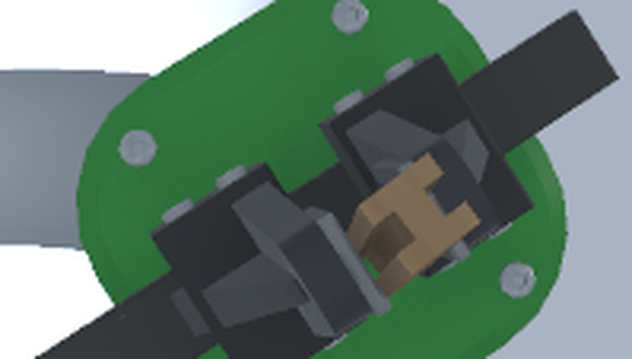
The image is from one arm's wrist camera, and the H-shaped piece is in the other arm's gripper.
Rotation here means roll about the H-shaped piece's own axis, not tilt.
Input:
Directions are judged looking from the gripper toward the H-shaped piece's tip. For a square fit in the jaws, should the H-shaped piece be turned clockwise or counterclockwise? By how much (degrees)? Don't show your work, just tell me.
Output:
4° counterclockwise
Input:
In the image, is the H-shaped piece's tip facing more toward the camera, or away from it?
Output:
toward
